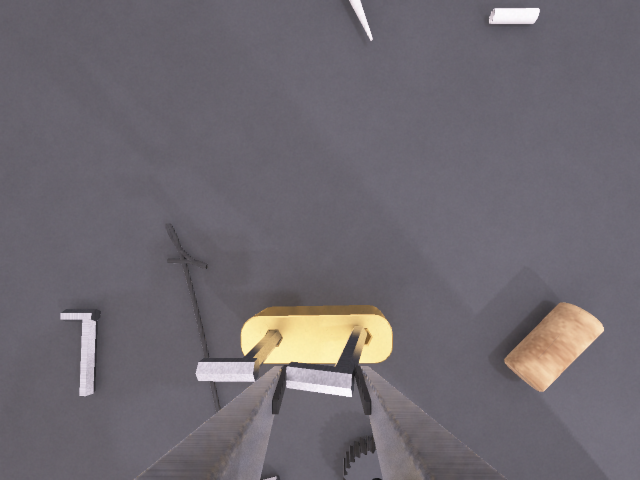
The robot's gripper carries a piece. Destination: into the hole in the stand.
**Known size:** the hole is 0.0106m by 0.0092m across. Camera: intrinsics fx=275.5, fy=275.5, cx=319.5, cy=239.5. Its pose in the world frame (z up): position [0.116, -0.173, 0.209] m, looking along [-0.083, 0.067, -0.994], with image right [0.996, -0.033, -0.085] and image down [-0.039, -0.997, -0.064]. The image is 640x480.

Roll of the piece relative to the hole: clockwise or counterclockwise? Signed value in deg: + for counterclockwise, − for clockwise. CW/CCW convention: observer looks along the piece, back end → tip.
-2
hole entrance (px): [362, 337]
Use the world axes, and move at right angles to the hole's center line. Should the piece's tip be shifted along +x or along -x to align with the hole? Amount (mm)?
2.2 mm +x
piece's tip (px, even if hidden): [359, 332]
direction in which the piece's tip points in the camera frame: [0.26, 0.02, 0.97]
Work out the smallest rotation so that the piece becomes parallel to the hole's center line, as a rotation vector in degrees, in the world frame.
[-2, 10, 0]
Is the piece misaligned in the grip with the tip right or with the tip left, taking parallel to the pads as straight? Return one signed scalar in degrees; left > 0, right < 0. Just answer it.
-15
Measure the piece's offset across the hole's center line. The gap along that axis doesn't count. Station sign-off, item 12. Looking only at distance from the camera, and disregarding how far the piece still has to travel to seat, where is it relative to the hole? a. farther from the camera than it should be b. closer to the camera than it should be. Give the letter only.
b
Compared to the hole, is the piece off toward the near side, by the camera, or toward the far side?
Toward the near side, 4.2 mm.
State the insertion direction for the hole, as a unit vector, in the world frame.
[0.00, 0.00, -1.00]
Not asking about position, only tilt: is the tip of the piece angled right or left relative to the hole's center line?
right
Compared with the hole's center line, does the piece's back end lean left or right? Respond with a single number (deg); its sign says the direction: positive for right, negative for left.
-10
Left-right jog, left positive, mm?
-1.4 mm
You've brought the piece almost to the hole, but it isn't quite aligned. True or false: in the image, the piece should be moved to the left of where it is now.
False
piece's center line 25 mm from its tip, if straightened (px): [361, 346]
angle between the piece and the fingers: 15°
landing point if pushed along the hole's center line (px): [358, 331]
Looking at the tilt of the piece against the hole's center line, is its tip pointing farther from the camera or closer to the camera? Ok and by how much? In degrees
0°
